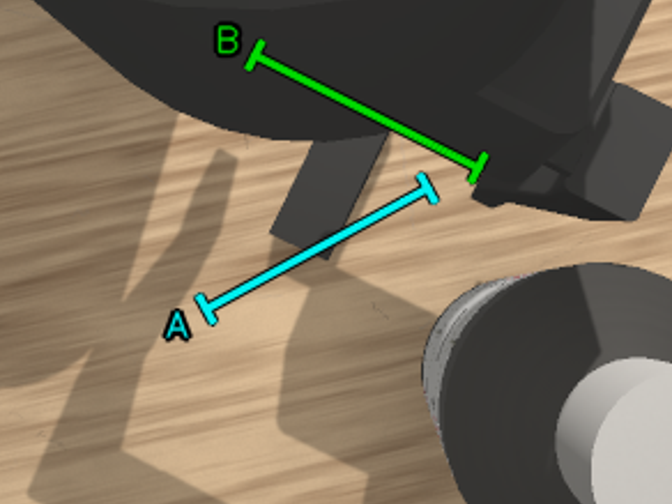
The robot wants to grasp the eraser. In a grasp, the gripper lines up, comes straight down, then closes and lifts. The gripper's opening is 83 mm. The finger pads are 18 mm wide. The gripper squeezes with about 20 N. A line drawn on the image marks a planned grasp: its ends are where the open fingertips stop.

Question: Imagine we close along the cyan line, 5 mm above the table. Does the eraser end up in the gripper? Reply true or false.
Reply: false
